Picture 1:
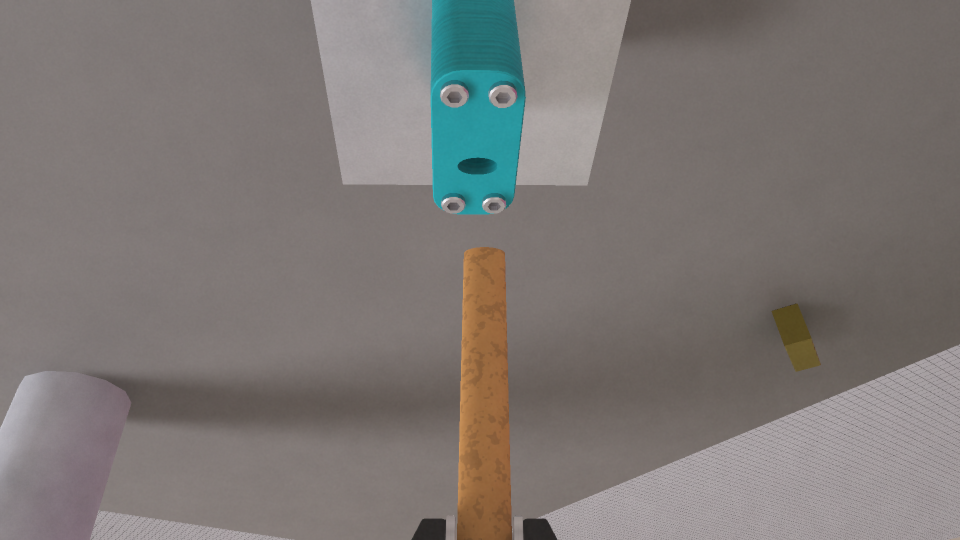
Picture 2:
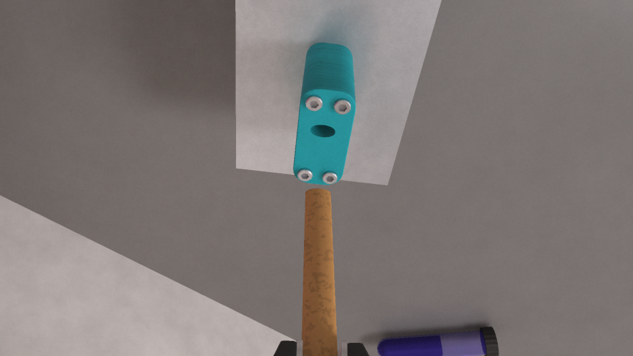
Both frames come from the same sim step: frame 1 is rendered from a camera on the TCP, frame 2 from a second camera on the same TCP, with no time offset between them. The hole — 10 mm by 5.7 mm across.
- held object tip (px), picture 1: x=484, y=253
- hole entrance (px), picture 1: x=477, y=166
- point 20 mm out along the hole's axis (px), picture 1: x=480, y=227
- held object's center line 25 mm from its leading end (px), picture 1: x=484, y=357
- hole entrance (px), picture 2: x=322, y=131
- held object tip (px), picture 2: x=318, y=193
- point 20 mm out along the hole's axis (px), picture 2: x=321, y=162
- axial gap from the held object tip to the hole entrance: 31.4 mm
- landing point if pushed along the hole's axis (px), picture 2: x=320, y=140
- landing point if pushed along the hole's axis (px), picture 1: x=479, y=152
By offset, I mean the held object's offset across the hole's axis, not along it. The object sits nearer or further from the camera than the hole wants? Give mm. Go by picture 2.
Further, 4.6 mm.
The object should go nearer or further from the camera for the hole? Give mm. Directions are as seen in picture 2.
Nearer, 4.6 mm.
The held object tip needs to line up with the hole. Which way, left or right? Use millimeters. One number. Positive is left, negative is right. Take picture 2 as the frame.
-0.6
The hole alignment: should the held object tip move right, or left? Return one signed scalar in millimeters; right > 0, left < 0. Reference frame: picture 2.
0.6
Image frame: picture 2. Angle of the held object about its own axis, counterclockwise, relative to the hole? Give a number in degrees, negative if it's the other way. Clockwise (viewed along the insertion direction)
3
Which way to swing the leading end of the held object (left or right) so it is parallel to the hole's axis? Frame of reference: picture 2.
right
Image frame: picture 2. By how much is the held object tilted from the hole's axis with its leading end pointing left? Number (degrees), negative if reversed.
2
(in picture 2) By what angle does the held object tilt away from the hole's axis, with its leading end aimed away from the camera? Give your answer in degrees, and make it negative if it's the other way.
0
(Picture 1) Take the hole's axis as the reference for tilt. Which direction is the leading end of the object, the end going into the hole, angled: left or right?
right
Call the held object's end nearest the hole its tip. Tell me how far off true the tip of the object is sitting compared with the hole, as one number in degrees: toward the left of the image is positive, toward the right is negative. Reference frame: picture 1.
-2°
